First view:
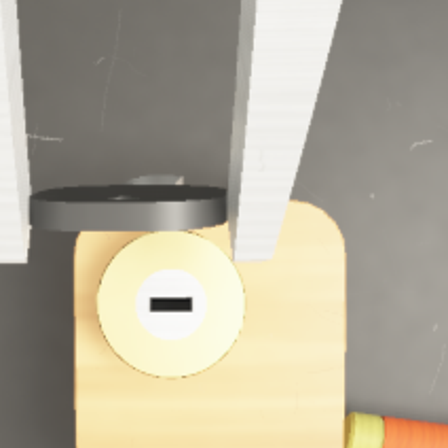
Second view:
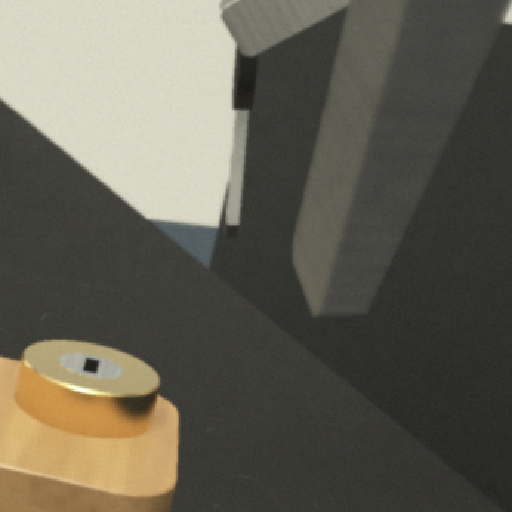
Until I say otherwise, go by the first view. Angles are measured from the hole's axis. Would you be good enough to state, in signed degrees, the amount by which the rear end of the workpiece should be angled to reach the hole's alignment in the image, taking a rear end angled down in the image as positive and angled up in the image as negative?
-7°

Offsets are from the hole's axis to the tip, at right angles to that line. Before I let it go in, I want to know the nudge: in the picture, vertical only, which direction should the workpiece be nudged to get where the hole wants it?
Down

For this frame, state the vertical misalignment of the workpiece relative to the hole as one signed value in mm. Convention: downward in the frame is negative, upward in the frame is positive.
+23.2 mm

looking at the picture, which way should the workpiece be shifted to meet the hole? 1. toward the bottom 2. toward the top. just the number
1

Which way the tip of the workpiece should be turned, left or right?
It should be turned to the left.

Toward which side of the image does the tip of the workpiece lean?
Right

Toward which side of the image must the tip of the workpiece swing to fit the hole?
Left

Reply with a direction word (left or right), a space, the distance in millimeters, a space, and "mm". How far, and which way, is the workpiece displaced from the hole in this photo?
left 2.2 mm
